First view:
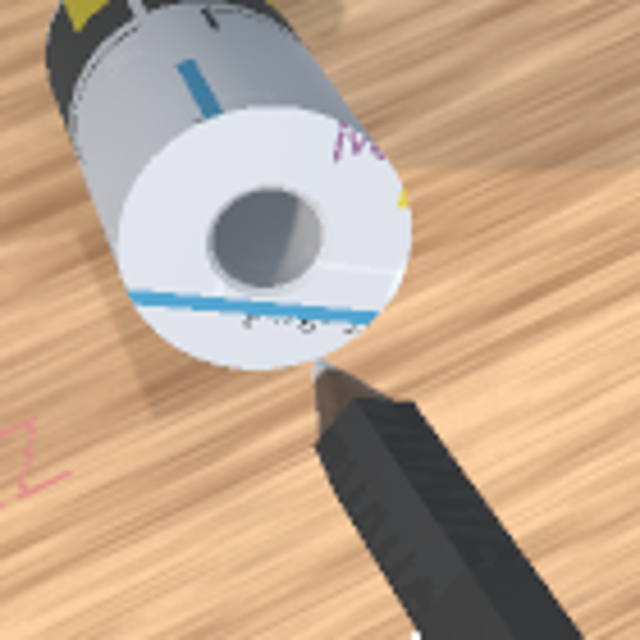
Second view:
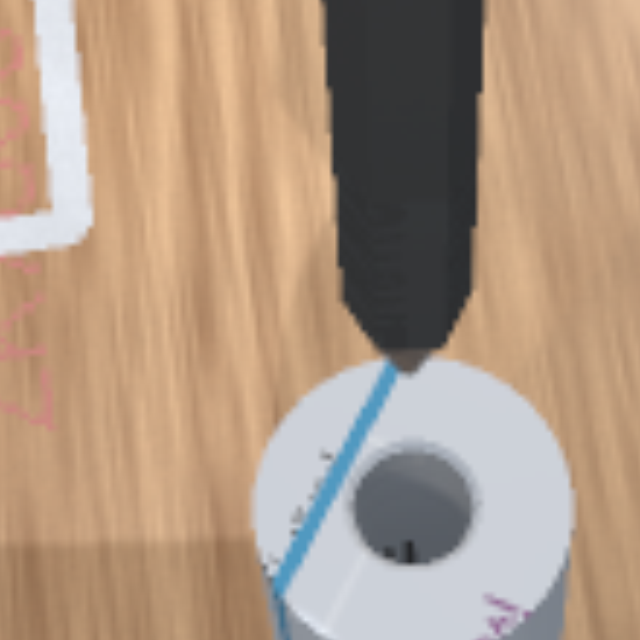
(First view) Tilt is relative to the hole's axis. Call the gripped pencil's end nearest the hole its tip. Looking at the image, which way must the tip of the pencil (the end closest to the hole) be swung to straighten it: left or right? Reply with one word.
right
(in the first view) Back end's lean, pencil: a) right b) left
a
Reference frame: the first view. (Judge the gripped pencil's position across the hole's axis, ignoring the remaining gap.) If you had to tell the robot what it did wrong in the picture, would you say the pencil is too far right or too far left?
I'd say it's too far left.
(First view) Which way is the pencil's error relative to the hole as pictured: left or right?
Left
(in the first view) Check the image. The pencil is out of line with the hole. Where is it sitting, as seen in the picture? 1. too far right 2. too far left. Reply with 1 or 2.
2
